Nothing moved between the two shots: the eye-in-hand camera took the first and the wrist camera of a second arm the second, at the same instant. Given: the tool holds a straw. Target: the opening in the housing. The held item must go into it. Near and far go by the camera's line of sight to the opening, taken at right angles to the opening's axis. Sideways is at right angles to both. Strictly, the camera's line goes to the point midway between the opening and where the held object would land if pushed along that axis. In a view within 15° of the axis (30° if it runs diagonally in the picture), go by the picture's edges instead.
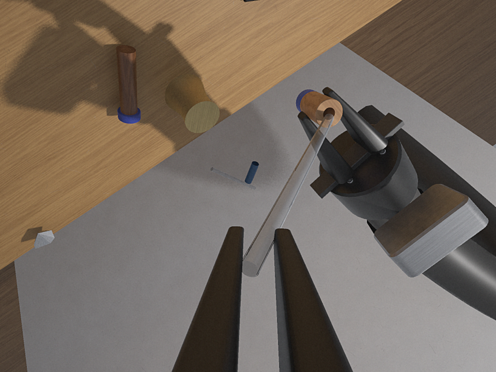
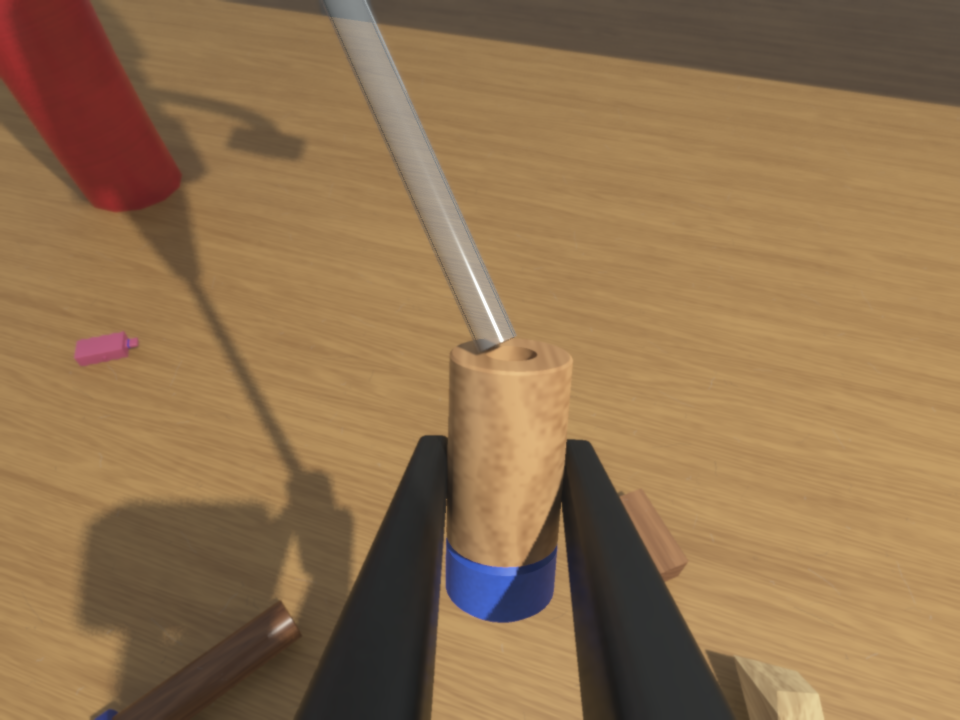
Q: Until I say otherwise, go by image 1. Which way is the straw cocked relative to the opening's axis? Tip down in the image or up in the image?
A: Up
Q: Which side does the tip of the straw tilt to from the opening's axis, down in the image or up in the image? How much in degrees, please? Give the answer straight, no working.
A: Up, 19°
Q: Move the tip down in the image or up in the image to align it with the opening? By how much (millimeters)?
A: Up, 2.5 mm
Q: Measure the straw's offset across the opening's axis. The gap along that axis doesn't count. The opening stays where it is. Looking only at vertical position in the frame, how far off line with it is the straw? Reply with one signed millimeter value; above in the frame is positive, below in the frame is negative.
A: -2.5 mm
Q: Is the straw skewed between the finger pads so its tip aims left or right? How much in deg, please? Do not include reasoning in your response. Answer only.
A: Right, 21°
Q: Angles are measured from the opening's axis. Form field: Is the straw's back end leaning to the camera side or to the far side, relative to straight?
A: The back end leans 26° to the camera side.
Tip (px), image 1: [329, 118]
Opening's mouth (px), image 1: [329, 113]
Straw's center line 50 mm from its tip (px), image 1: [312, 148]
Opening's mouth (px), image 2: [510, 353]
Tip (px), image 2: [497, 344]
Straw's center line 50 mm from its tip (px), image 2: [361, 39]
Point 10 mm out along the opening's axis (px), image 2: [514, 287]
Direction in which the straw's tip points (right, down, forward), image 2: [0.41, 0.91, -0.03]
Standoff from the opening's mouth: 1.7 mm
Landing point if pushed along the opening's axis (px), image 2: [497, 355]
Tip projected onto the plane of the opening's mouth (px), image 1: [328, 117]
